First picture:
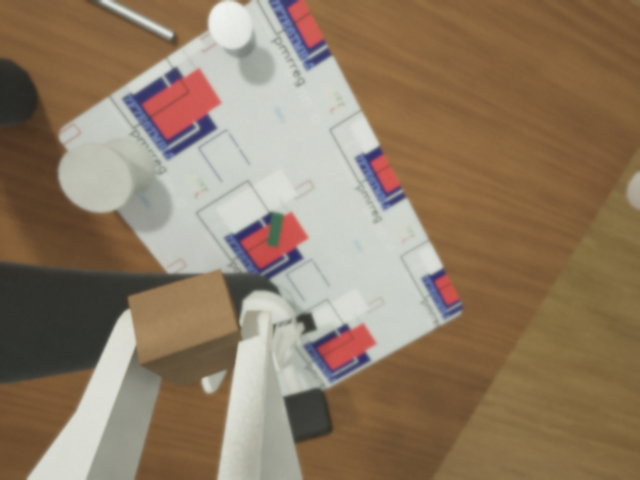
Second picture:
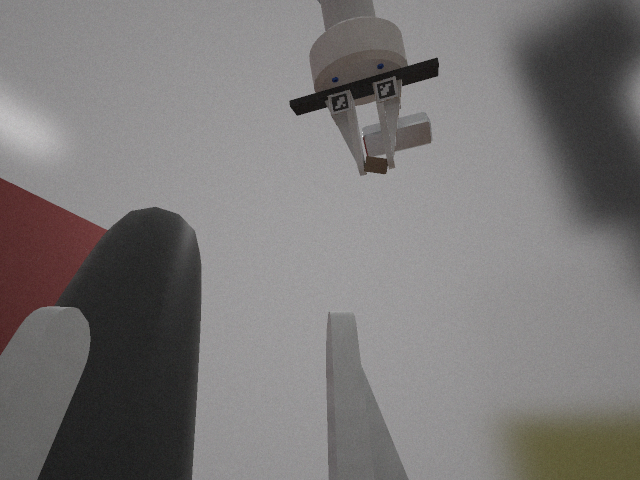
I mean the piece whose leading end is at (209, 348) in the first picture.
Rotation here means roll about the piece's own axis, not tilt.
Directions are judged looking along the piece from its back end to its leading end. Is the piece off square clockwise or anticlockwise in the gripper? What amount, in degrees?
21° anticlockwise

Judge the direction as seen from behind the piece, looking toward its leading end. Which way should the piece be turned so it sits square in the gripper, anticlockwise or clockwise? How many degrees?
21° clockwise

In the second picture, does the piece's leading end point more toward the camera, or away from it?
Toward
